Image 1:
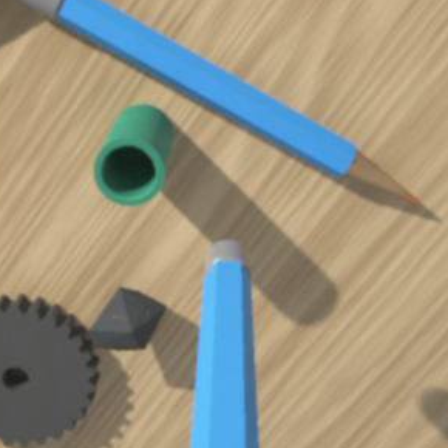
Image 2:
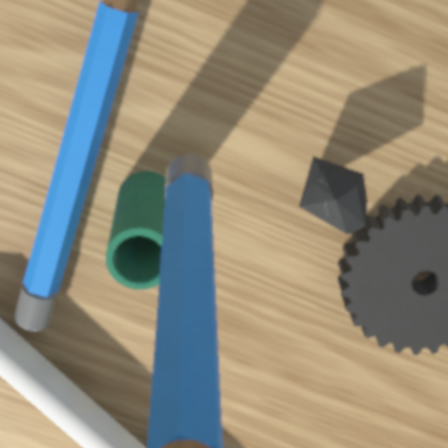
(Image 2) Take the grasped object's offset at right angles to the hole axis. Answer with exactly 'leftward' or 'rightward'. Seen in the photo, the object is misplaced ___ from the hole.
rightward
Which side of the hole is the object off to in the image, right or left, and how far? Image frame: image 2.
Right, 10.0 mm
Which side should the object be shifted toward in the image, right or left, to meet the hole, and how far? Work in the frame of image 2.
Left, 10.0 mm
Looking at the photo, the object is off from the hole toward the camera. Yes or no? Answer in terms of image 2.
Yes
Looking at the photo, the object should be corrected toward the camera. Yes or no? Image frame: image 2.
No
